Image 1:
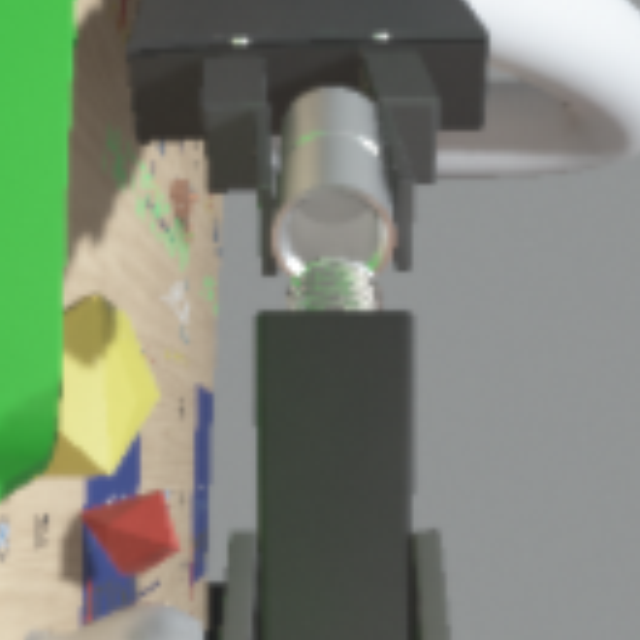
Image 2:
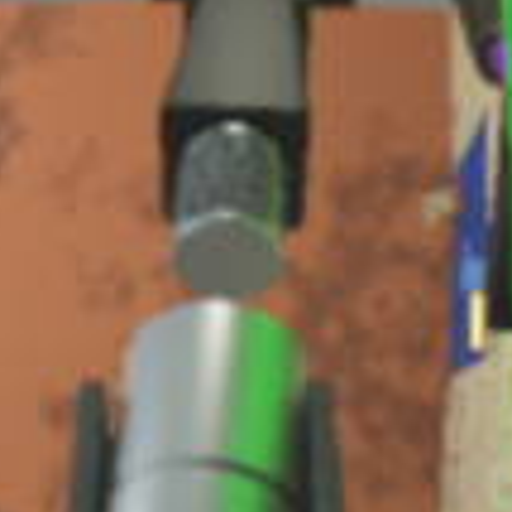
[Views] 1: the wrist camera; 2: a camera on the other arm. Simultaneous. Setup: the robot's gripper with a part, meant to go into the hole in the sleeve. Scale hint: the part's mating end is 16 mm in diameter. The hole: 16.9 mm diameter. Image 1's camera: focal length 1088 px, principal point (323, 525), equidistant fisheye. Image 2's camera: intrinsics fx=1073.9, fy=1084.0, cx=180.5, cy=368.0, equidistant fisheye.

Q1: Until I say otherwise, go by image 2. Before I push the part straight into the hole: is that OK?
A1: Yes. It's lined up and straight, so slide it straight in.
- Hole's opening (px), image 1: (333, 239)
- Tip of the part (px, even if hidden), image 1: (334, 297)
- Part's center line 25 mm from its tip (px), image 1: (334, 387)
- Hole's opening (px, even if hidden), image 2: (216, 368)
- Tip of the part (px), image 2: (225, 262)
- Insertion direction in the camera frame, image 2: [-0.09, 0.71, -0.69]
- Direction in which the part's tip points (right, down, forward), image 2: [-0.09, 0.71, -0.69]
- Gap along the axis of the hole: 20.0 mm
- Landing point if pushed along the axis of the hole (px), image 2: (215, 368)
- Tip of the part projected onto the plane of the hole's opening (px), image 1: (333, 239)
